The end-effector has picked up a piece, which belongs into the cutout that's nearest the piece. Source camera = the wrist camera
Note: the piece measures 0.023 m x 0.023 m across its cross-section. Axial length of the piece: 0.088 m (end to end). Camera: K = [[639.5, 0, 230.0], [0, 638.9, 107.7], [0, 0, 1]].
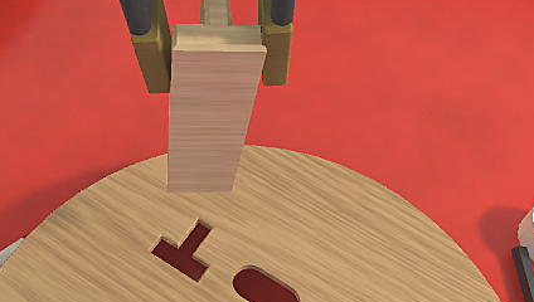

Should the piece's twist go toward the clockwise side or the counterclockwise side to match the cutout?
clockwise
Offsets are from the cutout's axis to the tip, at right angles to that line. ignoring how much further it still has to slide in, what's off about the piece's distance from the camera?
it's too far
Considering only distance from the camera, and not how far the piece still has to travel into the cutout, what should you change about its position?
Move it closer to the camera
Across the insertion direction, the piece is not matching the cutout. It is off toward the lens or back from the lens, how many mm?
Back from the lens, 10.4 mm.
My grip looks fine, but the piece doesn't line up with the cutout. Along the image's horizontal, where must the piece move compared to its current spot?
To the left of it.
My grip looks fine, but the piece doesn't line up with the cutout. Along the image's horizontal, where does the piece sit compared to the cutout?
To the right of it.
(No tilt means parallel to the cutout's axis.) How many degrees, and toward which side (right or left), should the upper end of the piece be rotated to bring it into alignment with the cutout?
2° to the left
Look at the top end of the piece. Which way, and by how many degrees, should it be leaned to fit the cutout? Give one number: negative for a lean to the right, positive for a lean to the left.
+2°
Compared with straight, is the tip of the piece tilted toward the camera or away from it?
The tip is tilted 8° away from the camera.
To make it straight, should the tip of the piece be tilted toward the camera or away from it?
The tip should be tilted 8° toward the camera.
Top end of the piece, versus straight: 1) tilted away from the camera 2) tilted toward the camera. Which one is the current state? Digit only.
2
